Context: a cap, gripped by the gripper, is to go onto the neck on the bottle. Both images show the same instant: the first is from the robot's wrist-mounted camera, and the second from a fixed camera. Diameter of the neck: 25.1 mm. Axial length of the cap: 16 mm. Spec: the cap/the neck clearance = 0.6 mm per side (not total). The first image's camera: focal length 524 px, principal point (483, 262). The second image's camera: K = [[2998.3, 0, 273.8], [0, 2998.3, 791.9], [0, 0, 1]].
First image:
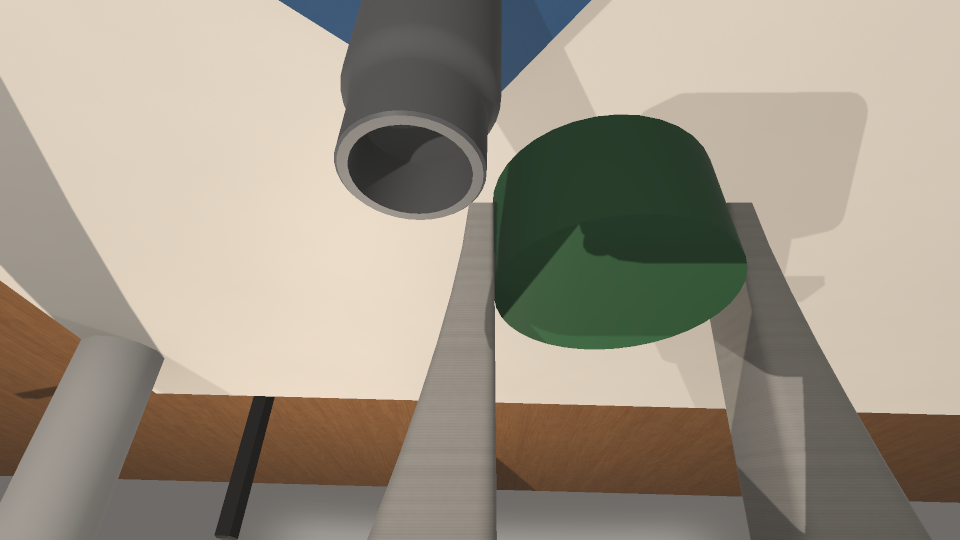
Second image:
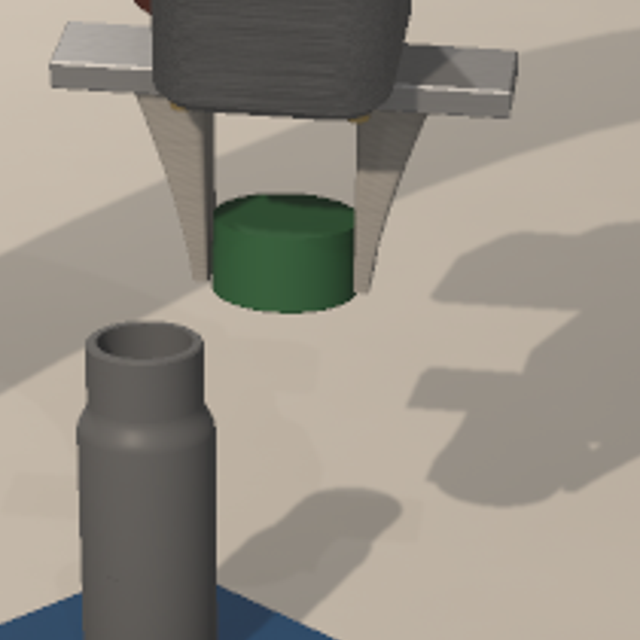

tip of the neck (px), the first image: (410, 173)
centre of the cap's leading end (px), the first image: (599, 200)
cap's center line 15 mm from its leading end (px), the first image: (614, 288)
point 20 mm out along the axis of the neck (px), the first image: (396, 274)
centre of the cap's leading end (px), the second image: (284, 289)
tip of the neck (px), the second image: (144, 341)
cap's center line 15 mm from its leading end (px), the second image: (286, 219)
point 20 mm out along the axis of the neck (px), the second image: (142, 250)
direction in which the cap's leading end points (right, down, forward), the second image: [-0.03, 0.88, 0.48]
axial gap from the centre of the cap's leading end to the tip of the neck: 11 mm
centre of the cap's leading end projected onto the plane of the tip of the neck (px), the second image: (284, 337)
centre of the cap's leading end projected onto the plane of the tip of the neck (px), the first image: (592, 147)
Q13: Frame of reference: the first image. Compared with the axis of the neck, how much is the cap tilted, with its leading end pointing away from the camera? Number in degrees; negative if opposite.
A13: 1
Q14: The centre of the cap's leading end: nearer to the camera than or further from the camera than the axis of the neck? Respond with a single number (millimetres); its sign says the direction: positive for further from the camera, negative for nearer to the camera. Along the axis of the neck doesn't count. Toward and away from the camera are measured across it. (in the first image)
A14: -6
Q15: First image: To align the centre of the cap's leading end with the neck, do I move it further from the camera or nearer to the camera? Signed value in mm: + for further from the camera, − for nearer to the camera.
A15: 6
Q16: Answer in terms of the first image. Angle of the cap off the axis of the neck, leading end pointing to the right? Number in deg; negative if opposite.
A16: -1
